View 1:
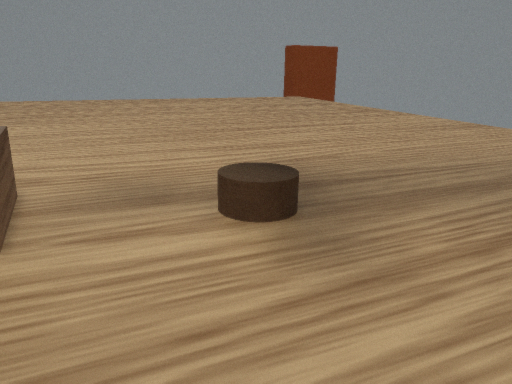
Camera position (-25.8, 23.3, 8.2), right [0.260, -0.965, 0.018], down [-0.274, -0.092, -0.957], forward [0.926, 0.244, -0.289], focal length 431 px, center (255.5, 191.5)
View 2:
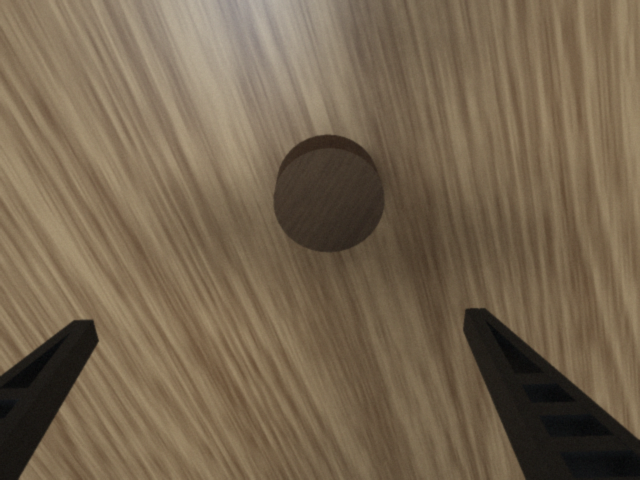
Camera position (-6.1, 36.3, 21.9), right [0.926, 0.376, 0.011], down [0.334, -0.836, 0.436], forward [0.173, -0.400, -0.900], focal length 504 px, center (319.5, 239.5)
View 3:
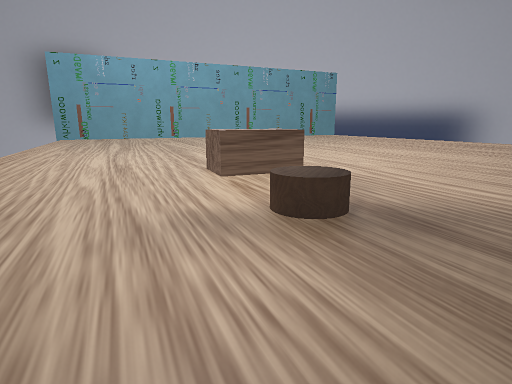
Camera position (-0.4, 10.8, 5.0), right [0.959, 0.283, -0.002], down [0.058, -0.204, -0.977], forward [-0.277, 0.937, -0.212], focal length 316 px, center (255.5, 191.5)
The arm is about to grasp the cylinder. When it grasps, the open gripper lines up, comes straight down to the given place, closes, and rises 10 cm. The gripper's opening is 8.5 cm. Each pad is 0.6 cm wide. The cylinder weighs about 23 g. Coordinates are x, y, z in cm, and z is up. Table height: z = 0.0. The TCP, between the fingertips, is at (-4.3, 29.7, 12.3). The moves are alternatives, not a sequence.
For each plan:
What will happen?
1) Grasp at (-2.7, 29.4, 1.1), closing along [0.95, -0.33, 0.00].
It's held firmly, and lifts cleanly.
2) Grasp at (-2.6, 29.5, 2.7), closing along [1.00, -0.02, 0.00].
The fingers miss it, and close on air.
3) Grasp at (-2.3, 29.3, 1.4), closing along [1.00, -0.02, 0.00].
It's held firmly, and lifts cleanly.
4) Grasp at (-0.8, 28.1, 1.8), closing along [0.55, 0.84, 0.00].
It slips out as the fingers close.
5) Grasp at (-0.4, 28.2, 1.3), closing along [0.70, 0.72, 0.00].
A finger catches its edge, and pushes it aside.
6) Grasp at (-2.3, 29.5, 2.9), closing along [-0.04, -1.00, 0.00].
The fingers miss it, and close on air.
